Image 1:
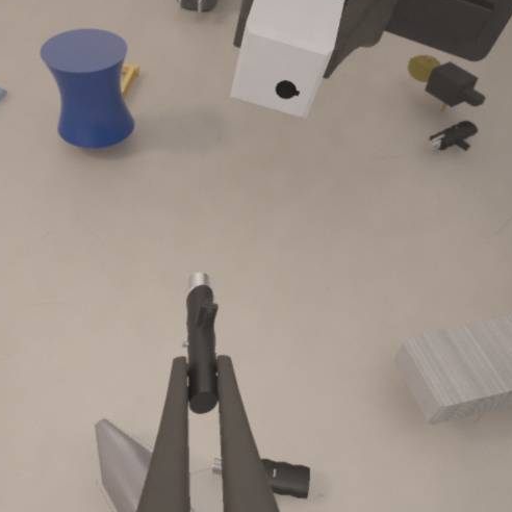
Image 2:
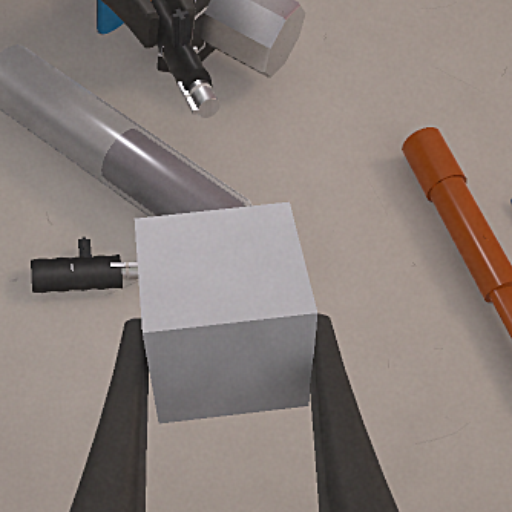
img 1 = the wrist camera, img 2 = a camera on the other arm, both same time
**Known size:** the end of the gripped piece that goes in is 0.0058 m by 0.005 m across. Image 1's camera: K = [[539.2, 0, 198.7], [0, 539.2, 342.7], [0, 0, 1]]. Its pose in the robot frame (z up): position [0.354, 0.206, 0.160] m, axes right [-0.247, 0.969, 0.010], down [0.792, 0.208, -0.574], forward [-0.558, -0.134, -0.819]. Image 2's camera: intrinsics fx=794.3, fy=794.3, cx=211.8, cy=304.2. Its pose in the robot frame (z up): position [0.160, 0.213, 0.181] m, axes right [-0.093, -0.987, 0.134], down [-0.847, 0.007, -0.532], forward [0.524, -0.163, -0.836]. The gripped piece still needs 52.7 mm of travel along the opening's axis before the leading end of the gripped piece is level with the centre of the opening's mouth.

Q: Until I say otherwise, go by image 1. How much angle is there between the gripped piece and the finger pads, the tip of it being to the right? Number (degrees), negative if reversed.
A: 0.0
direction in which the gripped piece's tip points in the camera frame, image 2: [0.37, 0.78, -0.51]
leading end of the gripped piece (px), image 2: (208, 108)

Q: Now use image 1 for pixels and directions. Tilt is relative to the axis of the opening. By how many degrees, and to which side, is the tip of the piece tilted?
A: 14.9° to the left

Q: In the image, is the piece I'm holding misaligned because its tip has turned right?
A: No
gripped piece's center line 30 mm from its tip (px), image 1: (203, 401)
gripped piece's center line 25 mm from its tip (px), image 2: (166, 32)
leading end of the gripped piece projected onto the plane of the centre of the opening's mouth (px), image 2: (245, 312)

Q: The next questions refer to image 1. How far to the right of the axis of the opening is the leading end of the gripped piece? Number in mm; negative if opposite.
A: -7.4
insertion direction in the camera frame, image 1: [0.25, -0.87, 0.44]

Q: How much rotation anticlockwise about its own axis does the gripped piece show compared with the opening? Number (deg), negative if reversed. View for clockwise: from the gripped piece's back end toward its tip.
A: 0.6
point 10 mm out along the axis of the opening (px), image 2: (188, 222)
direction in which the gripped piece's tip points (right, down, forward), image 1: [-0.03, -0.85, 0.52]

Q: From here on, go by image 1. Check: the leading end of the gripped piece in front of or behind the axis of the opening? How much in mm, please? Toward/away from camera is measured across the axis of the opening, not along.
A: behind, 10.9 mm

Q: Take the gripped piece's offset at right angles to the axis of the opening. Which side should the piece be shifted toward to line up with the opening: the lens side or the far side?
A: the lens side
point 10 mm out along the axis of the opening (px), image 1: (278, 117)
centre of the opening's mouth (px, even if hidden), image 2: (195, 270)
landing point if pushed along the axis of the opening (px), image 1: (248, 117)

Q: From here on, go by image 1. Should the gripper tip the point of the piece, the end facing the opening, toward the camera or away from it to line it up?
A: Toward the camera
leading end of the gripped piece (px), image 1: (199, 279)
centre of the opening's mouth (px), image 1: (285, 89)

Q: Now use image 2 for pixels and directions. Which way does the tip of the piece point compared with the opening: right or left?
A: Right

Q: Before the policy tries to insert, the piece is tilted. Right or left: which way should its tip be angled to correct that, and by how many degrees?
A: Left, 14.3 degrees
